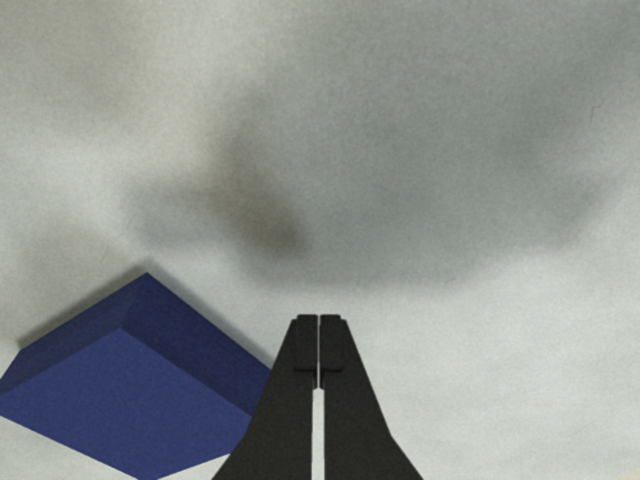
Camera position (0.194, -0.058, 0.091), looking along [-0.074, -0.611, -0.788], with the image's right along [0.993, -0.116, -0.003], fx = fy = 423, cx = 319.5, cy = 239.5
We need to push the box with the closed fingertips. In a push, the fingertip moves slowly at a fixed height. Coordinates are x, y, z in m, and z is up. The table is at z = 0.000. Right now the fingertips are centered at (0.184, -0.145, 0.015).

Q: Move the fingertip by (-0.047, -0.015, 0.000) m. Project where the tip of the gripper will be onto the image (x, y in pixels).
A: (169, 370)

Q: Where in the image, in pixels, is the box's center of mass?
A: (146, 392)

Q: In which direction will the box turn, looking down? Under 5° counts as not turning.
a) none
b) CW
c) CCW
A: c

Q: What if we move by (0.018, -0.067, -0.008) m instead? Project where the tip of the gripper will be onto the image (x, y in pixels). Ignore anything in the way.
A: (386, 421)

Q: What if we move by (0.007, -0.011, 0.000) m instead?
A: (349, 349)

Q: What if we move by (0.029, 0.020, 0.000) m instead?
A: (433, 258)

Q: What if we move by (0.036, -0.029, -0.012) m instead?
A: (437, 346)
